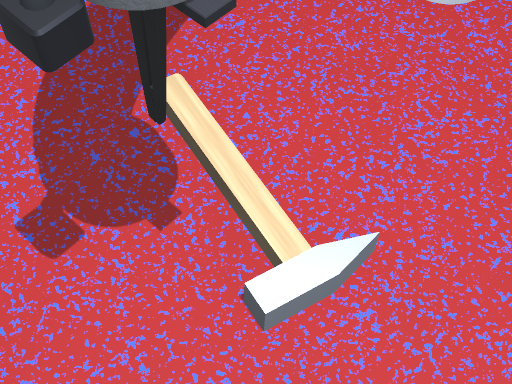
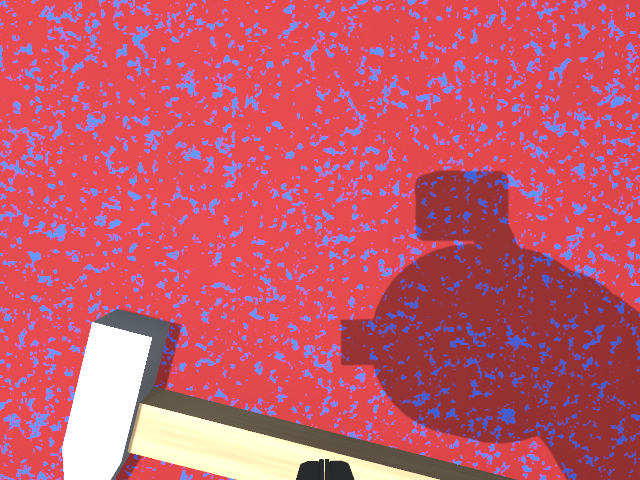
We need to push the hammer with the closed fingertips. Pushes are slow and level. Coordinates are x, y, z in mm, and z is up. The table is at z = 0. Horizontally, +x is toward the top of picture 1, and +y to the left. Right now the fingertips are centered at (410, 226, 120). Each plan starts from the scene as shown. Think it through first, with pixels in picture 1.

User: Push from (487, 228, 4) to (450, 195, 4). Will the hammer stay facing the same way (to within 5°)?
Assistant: Center of mass: (295, 266)
Path: (173, 143) to (219, 187)
Looking along the push, its line passes 6 mm left of the center of mass.
The fingertip meets that side 80° from head-on, so it slides along it, and the force ends up near the center of mass.
Answer: Yes.

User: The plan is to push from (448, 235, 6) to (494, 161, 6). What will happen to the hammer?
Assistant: Center of mass: (295, 266)
Path: (159, 187) to (268, 137)
Looking along the push, its line passes 101 mm left of the center of mass.
Pushing on the left turns it clockwise.
Answer: It slides, and turns clockwise by about 25° (seen from above).

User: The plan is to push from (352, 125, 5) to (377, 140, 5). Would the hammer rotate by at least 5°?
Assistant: Center of mass: (295, 266)
Path: (330, 320) to (304, 283)
Looking along the push, its line passes 1 mm right of the center of mass.
That leaves almost no lever to turn it.
Answer: No.

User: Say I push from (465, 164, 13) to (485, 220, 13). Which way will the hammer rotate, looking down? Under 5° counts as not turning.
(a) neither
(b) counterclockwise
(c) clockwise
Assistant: Center of mass: (295, 266)
Path: (266, 162) to (185, 138)
Looking along the push, its line passes 70 mm right of the center of mass.
Pushing on the right turns it counterclockwise.
Answer: b

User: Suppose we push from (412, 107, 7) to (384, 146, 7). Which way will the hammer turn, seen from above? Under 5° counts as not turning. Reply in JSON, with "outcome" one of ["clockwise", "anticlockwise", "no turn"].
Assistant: Center of mass: (295, 266)
Path: (352, 235) to (293, 271)
The line of the push goes through the center of mass.
That leaves almost no lever to turn it.
Answer: {"outcome": "no turn"}
